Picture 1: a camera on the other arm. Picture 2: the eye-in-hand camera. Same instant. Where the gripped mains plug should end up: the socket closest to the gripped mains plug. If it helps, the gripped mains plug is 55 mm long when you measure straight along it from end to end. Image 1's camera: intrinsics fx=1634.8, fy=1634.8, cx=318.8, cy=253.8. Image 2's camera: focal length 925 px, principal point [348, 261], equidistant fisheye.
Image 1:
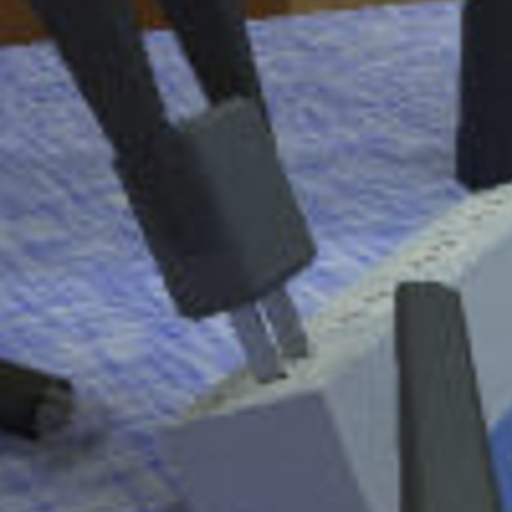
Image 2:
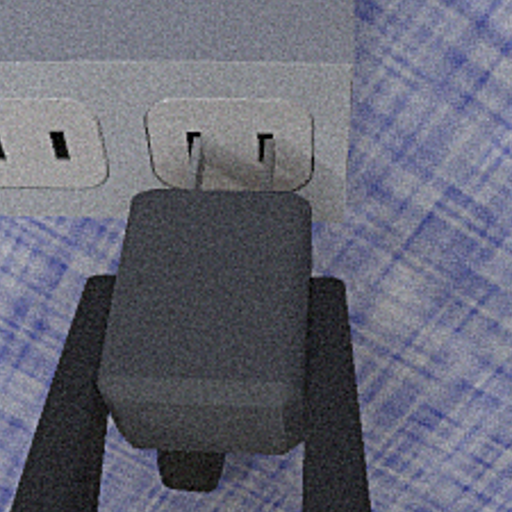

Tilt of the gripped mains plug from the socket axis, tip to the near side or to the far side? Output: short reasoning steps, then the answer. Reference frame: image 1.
If it were straight, the gripped mains plug would be seen about 78° from end-on
It's seen about 80° from end-on
Its rear end leans 80 - 78 = 2° to the far side, so its tip points to the near side
Final answer: near side
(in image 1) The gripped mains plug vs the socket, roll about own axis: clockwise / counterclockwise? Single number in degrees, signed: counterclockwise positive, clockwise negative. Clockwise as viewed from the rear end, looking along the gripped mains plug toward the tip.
1
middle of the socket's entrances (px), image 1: [287, 368]
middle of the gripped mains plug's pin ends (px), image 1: [285, 367]
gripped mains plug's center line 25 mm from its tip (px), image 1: [238, 256]
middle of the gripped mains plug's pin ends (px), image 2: [235, 148]
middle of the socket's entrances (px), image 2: [230, 147]
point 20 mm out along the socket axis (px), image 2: [220, 234]
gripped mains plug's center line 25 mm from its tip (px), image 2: [220, 262]
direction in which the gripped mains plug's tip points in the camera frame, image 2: [0.02, -0.81, 0.58]
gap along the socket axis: 0.4 mm
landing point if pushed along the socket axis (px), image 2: [235, 146]
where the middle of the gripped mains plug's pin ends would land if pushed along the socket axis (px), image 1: [286, 369]
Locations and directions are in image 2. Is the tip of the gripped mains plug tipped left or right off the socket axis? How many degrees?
1° right
